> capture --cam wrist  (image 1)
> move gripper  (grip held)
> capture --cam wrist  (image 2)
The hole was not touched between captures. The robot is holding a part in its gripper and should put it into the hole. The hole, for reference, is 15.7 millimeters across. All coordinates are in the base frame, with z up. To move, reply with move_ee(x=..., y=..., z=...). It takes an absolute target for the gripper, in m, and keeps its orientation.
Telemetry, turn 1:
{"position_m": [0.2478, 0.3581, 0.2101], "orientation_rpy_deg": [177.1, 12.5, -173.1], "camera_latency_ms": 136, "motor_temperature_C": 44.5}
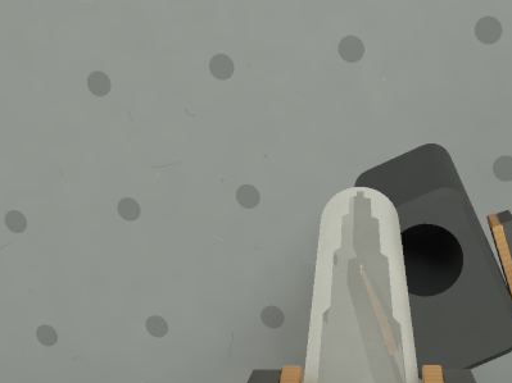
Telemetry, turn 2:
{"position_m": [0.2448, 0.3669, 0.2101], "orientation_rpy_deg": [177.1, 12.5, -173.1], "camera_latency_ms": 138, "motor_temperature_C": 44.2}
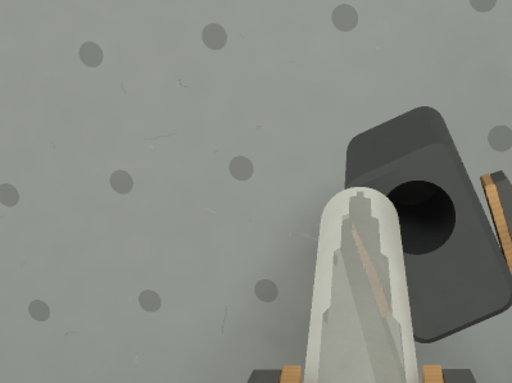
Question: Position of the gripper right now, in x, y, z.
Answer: [0.2448, 0.3669, 0.2101]

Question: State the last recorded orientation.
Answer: [177.1, 12.5, -173.1]
